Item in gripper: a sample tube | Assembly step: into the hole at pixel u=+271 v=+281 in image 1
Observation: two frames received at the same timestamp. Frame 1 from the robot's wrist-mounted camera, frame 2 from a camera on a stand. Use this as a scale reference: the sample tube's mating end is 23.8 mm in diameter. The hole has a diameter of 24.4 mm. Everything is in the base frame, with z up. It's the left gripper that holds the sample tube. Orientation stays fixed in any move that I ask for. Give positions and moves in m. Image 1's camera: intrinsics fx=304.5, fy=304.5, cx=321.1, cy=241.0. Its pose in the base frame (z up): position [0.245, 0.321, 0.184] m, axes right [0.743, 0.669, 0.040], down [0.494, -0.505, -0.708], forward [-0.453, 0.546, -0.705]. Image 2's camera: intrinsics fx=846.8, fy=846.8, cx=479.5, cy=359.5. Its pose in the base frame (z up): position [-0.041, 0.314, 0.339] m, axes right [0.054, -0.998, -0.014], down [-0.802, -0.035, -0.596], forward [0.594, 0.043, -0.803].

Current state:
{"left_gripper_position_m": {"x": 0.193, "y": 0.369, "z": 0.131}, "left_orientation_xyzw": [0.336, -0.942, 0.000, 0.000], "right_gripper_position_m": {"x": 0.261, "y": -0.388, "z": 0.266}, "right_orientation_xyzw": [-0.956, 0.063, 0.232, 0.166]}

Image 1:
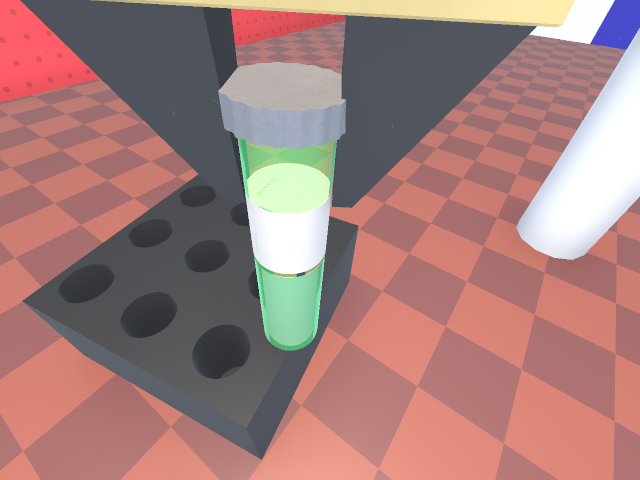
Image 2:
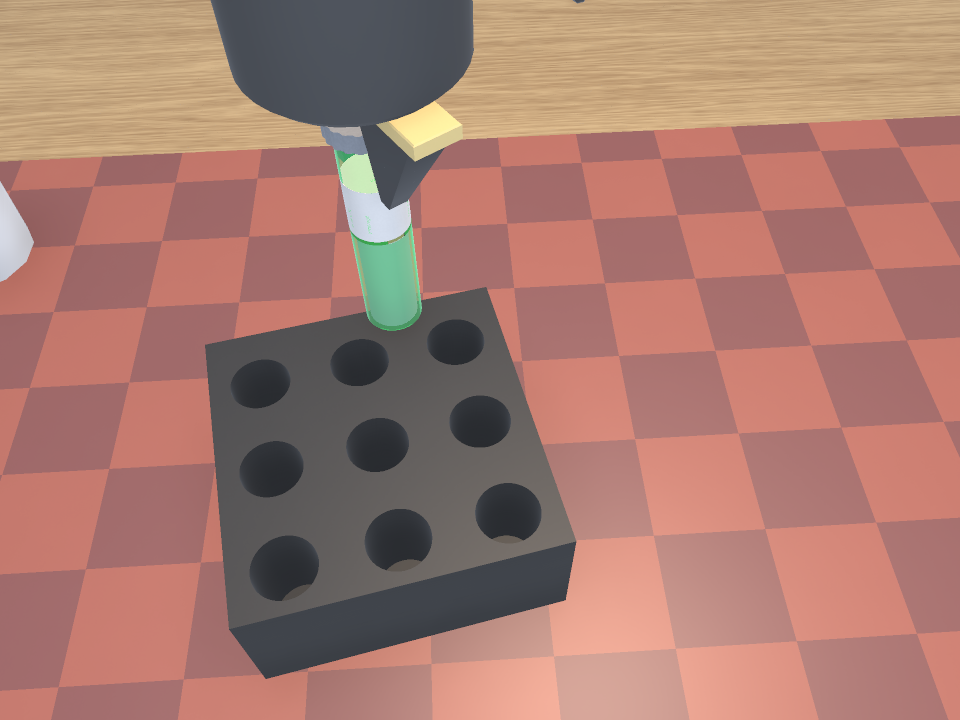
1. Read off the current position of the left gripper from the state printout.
{"x": 0.193, "y": 0.369, "z": 0.131}
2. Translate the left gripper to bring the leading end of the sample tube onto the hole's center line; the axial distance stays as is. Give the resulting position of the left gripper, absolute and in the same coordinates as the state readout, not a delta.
{"x": 0.166, "y": 0.381, "z": 0.131}
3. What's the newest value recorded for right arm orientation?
[-0.956, 0.063, 0.232, 0.166]
